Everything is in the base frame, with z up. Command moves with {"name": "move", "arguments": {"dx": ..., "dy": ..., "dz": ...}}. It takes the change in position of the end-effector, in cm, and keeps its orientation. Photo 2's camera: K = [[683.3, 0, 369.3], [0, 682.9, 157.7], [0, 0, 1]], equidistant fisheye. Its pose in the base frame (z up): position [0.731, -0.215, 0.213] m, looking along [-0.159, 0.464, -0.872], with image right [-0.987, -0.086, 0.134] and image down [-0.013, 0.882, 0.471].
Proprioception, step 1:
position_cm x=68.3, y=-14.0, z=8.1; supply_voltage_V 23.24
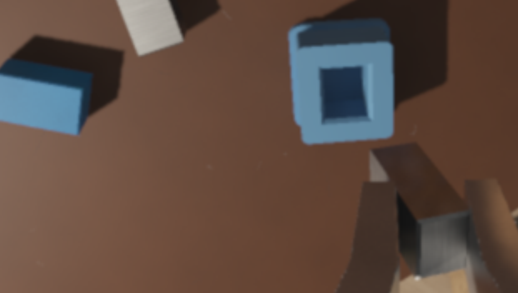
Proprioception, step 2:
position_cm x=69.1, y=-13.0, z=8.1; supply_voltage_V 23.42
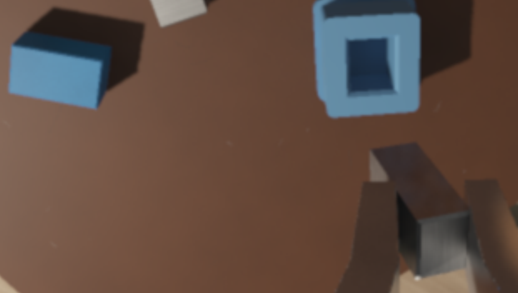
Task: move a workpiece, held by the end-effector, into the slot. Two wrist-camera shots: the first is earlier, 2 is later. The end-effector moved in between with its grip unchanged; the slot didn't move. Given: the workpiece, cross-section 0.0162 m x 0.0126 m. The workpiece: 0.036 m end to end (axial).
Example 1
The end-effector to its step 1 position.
{"name": "move", "arguments": {"dx": -0.8, "dy": -1.0, "dz": 0.0}}
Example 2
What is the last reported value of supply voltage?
23.42 V
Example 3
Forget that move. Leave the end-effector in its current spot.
{"name": "move", "arguments": {"dx": 0.0, "dy": 0.0, "dz": 0.0}}
